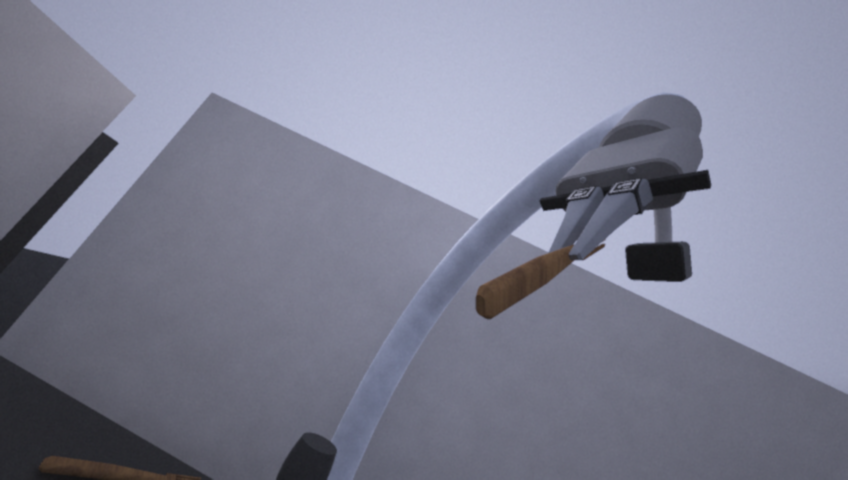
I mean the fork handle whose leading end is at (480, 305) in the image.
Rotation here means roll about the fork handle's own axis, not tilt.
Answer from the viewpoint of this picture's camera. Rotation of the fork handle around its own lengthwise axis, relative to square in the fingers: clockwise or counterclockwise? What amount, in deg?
clockwise, 13°
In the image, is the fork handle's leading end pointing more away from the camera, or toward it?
toward
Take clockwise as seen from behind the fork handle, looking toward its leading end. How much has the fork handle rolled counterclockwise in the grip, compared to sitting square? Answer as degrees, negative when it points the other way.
13
